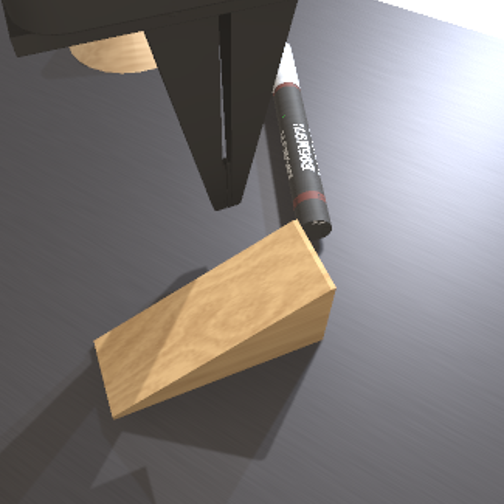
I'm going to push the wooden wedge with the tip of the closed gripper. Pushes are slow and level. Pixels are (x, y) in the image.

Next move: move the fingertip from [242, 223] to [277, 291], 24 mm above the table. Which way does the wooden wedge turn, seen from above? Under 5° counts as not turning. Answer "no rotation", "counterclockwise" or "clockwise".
clockwise
